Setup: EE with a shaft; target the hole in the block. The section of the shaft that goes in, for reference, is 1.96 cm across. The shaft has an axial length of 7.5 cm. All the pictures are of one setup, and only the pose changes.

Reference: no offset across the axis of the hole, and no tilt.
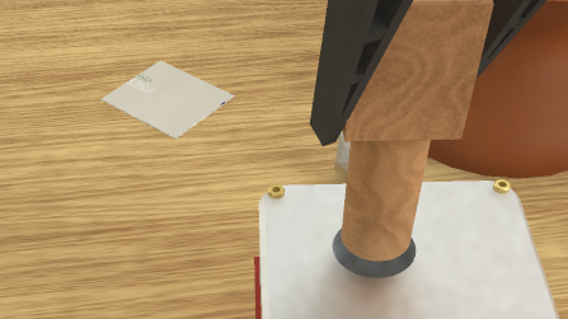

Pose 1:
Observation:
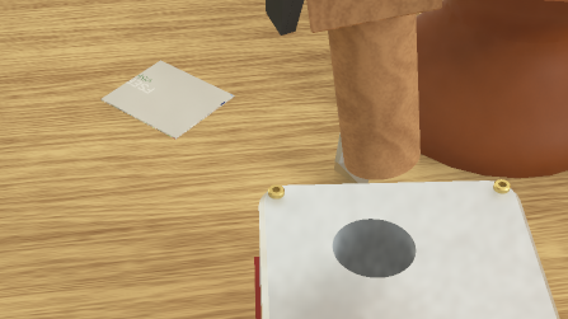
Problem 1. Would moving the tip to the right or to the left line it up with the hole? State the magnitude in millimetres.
right, 2 mm
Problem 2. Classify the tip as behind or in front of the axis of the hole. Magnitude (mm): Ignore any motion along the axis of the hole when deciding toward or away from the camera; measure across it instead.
behind, 2 mm
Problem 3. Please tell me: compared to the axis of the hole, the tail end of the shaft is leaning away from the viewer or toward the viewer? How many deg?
away, 1.2°

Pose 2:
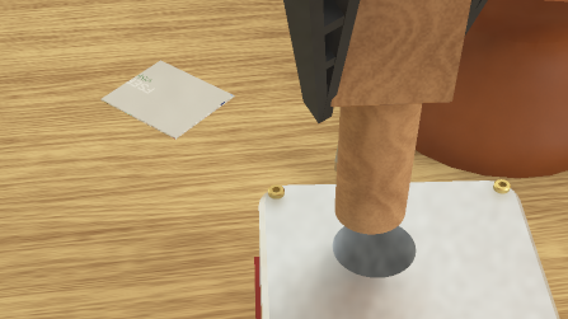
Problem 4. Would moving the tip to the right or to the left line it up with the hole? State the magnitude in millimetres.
right, 3 mm
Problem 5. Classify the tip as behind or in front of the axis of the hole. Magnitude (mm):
behind, 2 mm

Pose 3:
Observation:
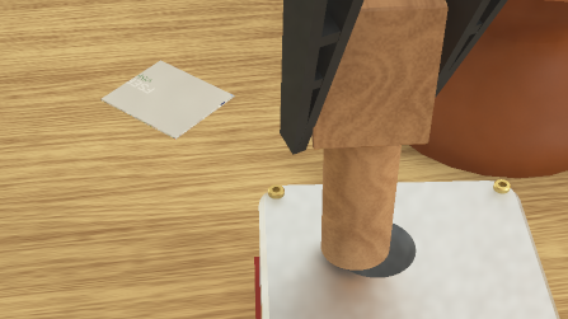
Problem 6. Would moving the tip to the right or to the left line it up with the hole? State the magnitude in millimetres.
right, 5 mm
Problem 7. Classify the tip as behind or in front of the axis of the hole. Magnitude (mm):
in front, 1 mm
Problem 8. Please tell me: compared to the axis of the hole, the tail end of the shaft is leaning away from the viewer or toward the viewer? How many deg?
away, 2.7°

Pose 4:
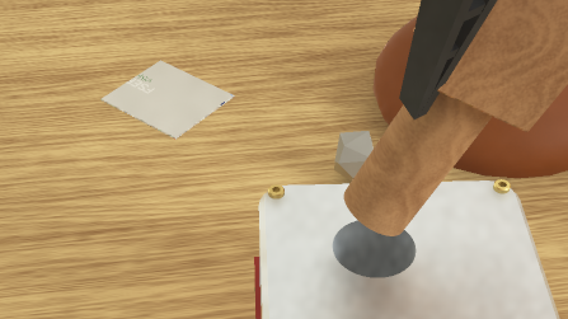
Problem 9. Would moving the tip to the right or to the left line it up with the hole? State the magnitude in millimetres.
right, 1 mm
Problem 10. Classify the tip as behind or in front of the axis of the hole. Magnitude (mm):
behind, 2 mm
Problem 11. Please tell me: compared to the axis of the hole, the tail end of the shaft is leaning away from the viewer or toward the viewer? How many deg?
away, 9.9°

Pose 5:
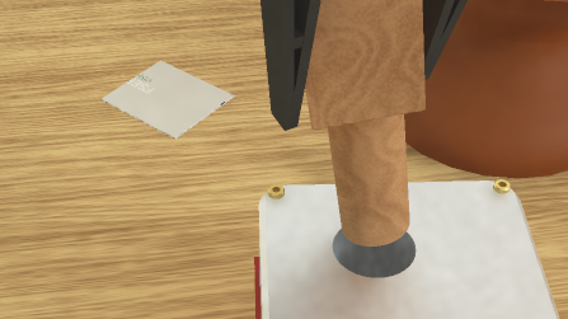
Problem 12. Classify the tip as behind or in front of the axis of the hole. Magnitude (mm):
behind, 6 mm
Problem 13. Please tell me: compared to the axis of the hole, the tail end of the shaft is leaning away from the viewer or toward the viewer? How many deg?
away, 1.5°

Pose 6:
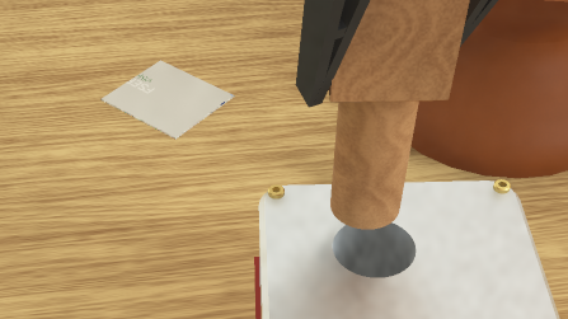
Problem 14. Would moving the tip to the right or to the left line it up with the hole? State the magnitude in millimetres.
right, 4 mm
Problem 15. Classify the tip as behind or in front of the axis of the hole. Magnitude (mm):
behind, 5 mm
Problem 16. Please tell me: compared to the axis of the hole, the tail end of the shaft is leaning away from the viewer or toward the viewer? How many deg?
0.0°
